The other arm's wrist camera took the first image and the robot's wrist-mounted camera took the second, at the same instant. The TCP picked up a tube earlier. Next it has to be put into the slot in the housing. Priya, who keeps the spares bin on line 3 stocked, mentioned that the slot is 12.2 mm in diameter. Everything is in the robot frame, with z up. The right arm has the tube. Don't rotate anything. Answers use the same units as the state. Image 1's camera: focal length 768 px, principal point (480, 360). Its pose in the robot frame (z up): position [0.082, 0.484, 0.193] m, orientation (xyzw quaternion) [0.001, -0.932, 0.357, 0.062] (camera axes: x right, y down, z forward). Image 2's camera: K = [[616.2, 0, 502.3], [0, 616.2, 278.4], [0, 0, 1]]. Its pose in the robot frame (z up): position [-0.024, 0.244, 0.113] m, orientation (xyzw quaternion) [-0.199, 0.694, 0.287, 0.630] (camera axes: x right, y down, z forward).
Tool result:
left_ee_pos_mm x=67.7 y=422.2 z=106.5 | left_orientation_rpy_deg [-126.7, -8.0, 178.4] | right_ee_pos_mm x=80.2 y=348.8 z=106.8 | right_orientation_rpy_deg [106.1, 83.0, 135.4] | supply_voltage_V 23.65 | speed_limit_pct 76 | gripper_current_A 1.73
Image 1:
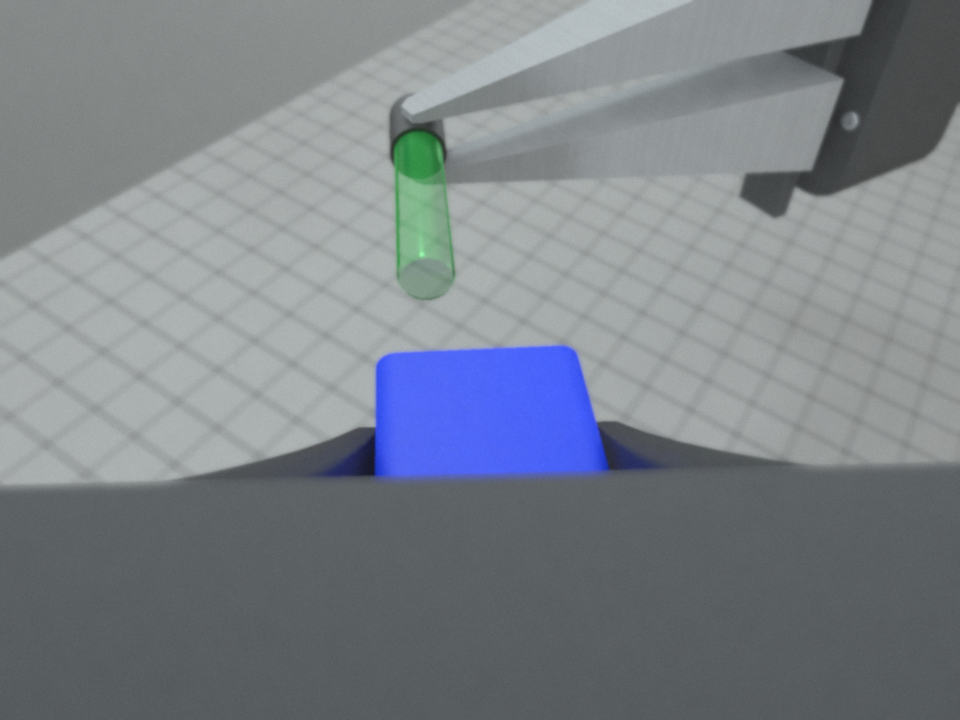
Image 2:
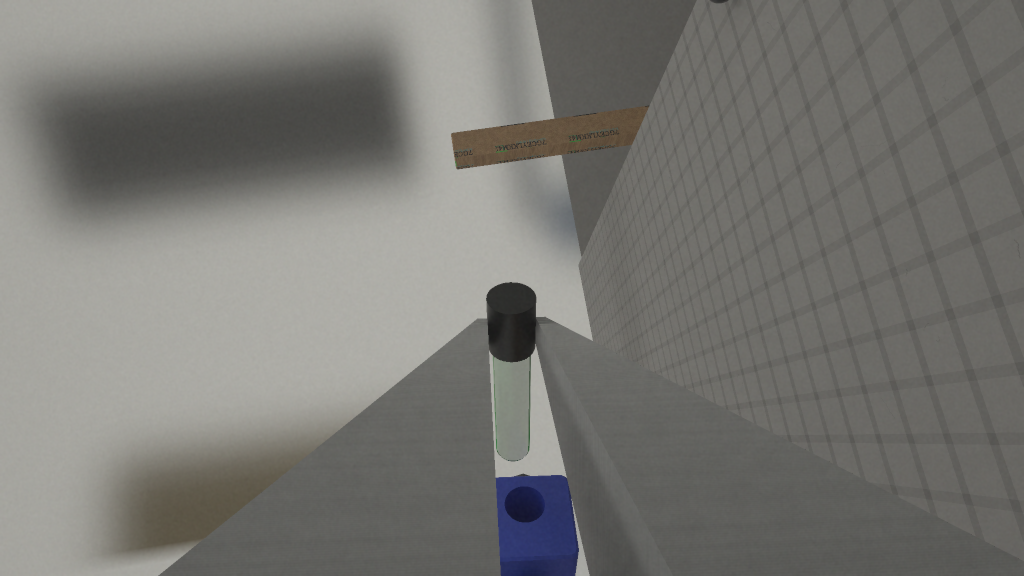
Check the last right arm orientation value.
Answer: [106.1, 83.0, 135.4]
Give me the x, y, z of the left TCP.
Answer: x=67.7 y=422.2 z=106.5
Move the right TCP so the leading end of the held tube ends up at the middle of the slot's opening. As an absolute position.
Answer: x=76.5 y=372.5 z=105.5
